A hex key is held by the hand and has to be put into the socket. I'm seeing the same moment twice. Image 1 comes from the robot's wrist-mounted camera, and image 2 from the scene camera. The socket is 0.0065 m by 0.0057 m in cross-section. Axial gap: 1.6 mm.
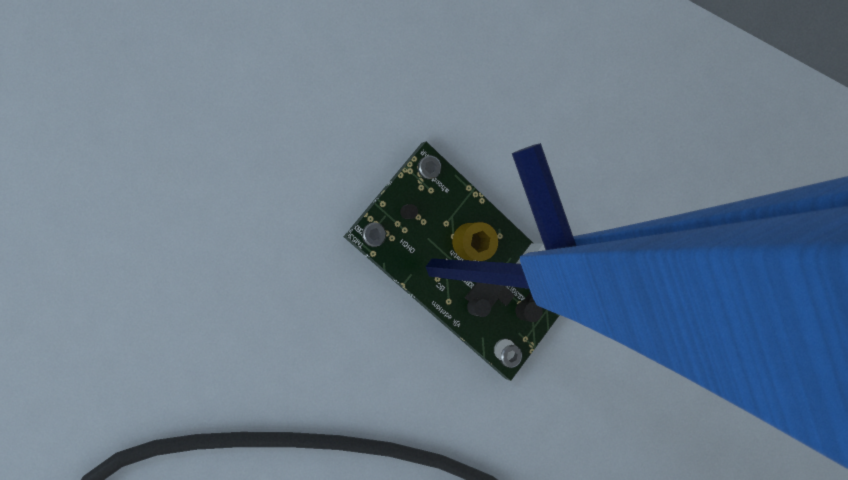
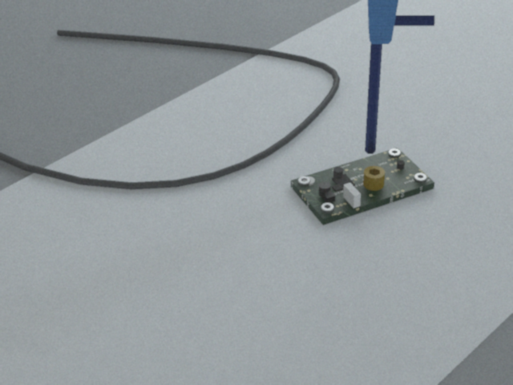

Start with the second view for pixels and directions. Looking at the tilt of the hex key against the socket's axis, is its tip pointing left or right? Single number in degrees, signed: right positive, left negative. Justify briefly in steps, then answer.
Tip at (370, 151)
50 mm back along its center line: (374, 70)
If it were straight, that would be at (374, 70)
The difference has a component of 0.1 px right
At about 1.99 px/mm, that's 0.1 / 1.99 = 0.1 mm
Its rear end leans asin(0.1 / 50) = 0° that way
=> 0
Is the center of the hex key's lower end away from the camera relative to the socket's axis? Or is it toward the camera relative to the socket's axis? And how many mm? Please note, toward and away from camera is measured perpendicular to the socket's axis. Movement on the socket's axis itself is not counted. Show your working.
The second view: tip at (370, 151), socket at (374, 172)
The first view: tip at (434, 268), socket at (480, 241)
Let g be the gap along the axis, d the offset away from the second view's camera, and s the offset to the right in the second view
s ≈ -2.9 mm
In the second view it looks 10.8 mm out along the axis: 0.81 g + 0.59 d = 10.8
In the first view it looks -12.8 mm out along the axis: 0.39 g - 0.88 d - 0.27 s = -12.8
Solving: g = 1.6 mm, d = 16.1 mm
=> away, 16.1 mm
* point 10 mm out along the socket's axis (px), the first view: (494, 241)
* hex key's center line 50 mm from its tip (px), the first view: (511, 275)
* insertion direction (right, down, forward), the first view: [-0.33, 0.00, 0.94]
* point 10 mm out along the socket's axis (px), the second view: (375, 156)
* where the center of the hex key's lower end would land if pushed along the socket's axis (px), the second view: (370, 154)
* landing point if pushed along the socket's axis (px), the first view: (432, 267)
